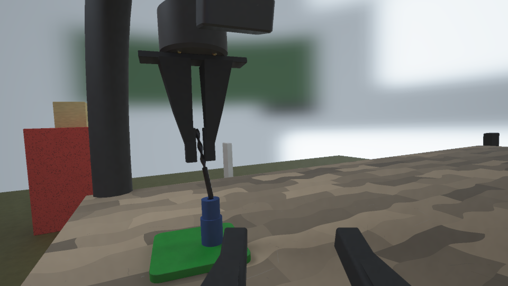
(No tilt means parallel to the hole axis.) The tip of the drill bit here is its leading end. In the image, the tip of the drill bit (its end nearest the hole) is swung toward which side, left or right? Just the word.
right
